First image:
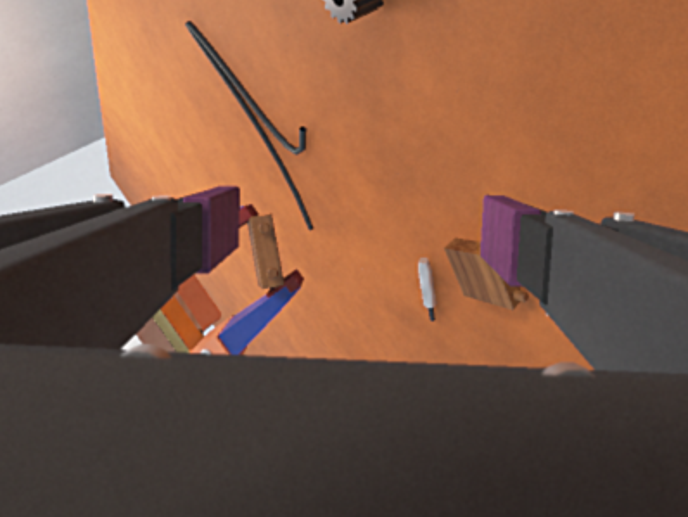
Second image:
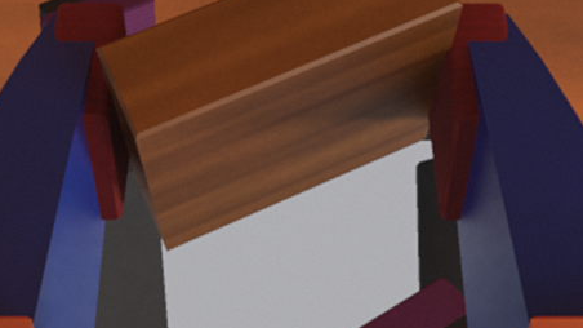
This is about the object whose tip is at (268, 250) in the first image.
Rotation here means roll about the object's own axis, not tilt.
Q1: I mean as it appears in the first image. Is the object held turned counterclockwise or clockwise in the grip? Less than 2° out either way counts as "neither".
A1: Clockwise
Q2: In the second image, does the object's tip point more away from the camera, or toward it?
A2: Away
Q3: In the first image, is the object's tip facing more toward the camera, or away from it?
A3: Toward
